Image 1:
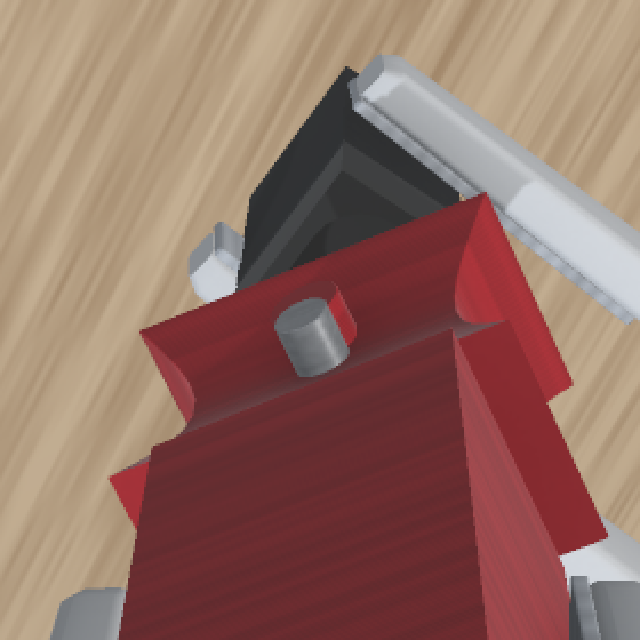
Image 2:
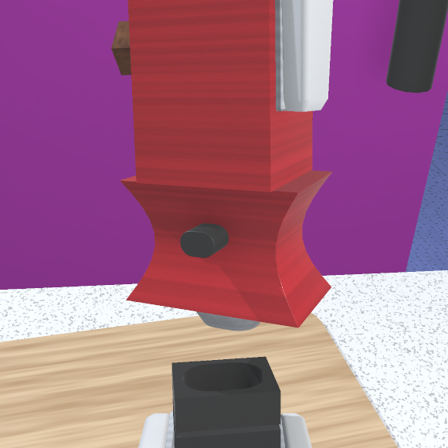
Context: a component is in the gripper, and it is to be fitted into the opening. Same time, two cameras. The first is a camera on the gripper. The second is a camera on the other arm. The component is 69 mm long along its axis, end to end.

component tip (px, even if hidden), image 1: (356, 327)
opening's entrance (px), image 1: (347, 285)
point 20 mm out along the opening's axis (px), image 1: (344, 387)
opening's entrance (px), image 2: (223, 376)
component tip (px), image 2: (231, 321)
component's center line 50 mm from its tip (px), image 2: (225, 58)
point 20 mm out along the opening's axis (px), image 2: (221, 277)
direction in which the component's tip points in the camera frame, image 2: [0.02, 0.98, 0.17]
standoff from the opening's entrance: 11 mm
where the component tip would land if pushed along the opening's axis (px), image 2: (232, 375)
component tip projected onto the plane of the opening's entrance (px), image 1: (357, 273)
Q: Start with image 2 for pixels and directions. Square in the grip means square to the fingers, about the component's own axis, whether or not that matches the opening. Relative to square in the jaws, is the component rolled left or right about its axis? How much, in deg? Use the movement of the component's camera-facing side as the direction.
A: right, 22.8 deg
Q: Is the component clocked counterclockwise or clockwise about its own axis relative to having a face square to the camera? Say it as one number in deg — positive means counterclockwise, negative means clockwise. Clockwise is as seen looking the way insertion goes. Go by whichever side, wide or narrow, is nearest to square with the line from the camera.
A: -24.5
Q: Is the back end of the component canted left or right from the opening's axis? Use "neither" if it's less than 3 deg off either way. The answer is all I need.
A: neither
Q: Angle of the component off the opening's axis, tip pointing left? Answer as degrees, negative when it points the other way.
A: -0.4
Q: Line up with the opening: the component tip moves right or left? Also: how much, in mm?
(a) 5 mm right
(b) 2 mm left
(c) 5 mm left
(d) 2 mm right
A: b
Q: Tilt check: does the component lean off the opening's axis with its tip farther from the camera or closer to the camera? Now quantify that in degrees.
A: farther, 1.7 deg
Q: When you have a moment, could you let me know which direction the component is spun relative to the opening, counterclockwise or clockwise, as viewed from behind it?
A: Clockwise
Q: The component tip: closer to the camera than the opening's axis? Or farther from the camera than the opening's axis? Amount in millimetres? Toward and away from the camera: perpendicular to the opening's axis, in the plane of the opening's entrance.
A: 0 mm
